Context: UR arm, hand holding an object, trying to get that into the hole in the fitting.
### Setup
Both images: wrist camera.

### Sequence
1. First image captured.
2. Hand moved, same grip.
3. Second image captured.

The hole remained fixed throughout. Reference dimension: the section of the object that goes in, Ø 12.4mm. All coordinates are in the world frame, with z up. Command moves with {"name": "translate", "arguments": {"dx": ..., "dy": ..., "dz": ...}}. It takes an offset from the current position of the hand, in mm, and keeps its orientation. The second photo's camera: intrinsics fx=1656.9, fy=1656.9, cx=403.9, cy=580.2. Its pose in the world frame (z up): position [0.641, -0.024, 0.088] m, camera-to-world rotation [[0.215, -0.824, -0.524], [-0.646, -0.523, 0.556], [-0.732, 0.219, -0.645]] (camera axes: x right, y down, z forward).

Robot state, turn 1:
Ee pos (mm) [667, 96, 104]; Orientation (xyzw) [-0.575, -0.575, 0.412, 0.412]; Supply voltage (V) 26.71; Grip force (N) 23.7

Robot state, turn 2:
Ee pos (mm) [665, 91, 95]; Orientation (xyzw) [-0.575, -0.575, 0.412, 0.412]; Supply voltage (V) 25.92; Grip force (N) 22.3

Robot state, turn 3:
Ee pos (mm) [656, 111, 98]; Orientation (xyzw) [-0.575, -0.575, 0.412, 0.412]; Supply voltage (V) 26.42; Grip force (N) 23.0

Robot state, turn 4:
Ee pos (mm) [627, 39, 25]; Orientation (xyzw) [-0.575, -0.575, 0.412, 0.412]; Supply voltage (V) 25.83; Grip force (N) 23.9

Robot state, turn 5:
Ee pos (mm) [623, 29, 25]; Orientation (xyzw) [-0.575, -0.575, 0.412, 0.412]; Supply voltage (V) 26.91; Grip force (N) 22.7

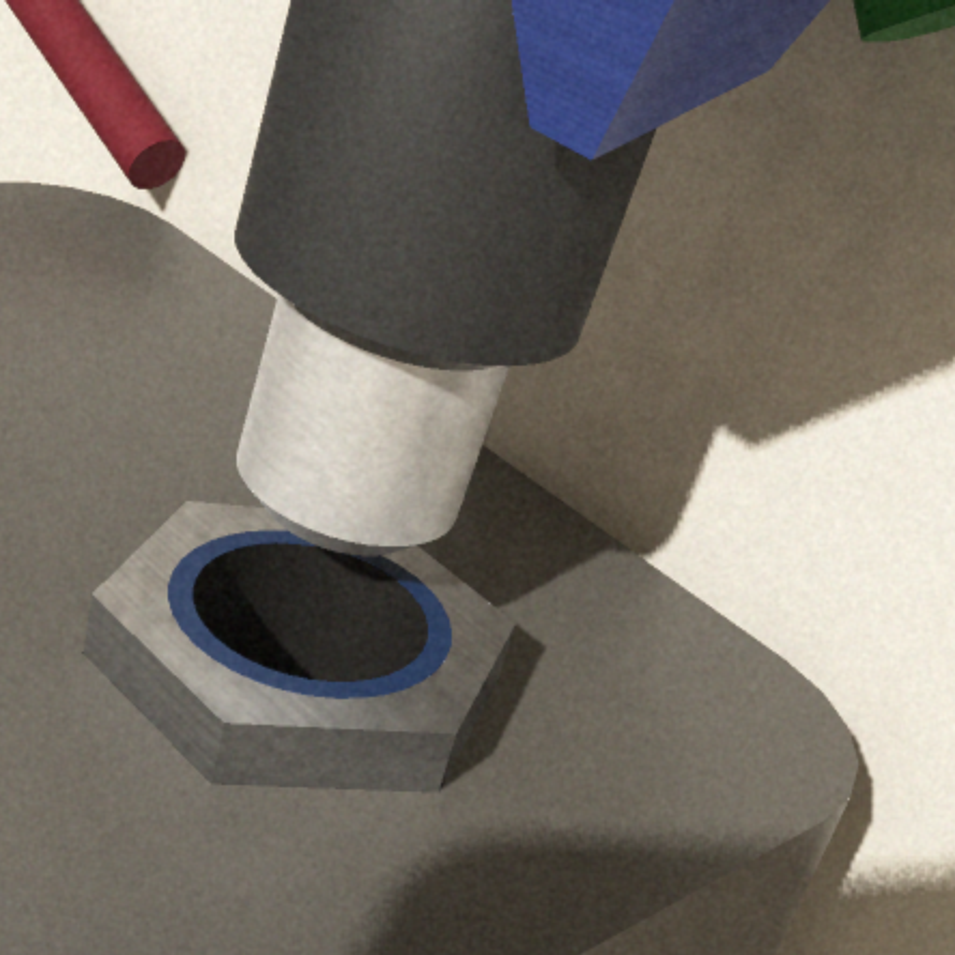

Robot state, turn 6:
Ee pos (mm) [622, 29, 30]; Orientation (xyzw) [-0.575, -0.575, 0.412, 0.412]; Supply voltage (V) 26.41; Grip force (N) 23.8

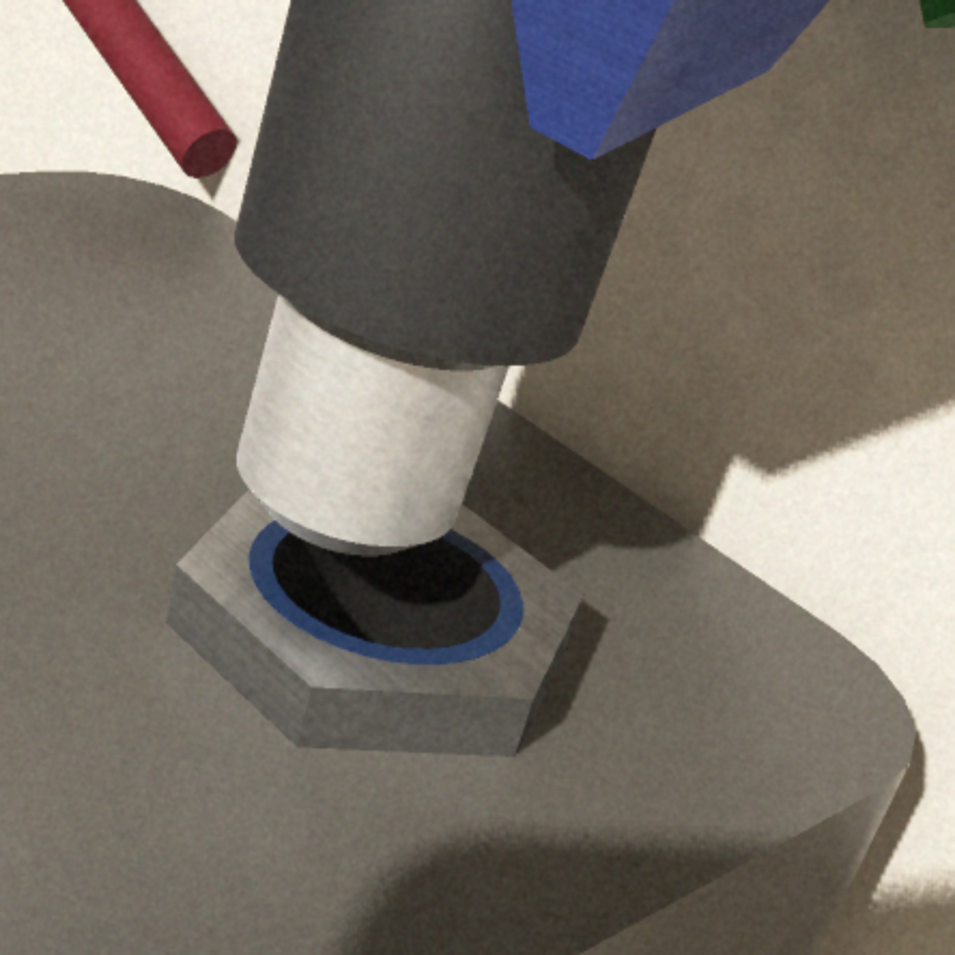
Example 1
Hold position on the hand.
{"name": "translate", "arguments": {"dx": 0, "dy": 0, "dz": 0}}
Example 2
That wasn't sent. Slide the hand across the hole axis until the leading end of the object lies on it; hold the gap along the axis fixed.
{"name": "translate", "arguments": {"dx": 0, "dy": -4, "dz": -1}}
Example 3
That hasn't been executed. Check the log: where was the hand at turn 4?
[627, 39, 25]
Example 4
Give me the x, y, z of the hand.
[622, 29, 30]
